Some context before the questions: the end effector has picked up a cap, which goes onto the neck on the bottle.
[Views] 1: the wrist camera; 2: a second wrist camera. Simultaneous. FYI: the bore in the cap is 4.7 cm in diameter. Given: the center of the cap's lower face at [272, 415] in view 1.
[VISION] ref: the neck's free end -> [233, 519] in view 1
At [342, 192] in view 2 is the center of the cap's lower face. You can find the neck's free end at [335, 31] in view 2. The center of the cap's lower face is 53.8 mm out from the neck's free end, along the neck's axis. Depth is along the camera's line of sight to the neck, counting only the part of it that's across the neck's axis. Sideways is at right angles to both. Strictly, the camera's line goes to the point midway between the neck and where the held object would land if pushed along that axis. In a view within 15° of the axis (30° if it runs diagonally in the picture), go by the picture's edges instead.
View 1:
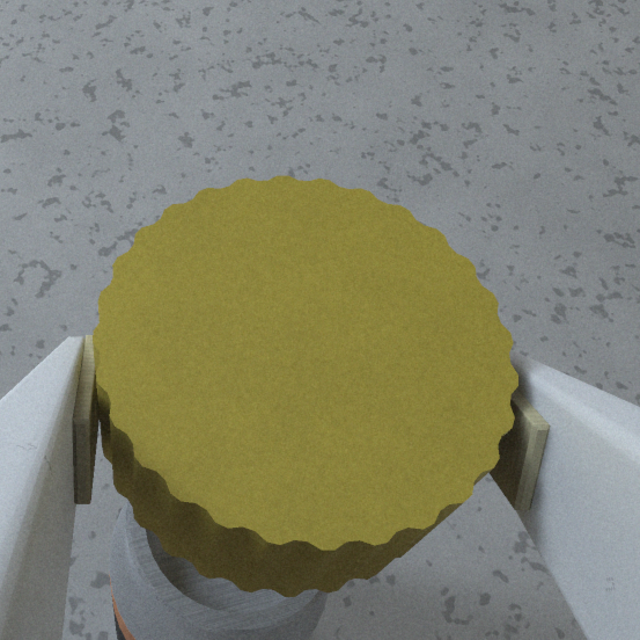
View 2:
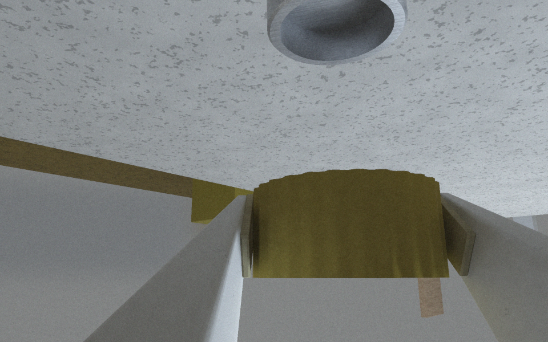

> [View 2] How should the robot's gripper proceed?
It's lined up and straight, so slide it straight on.
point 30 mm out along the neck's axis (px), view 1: [250, 470]
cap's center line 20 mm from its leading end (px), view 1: [296, 354]
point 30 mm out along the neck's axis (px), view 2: [340, 116]
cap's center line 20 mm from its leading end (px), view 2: [345, 260]
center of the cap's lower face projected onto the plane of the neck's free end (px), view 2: [334, 31]
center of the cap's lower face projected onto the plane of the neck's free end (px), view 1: [235, 519]
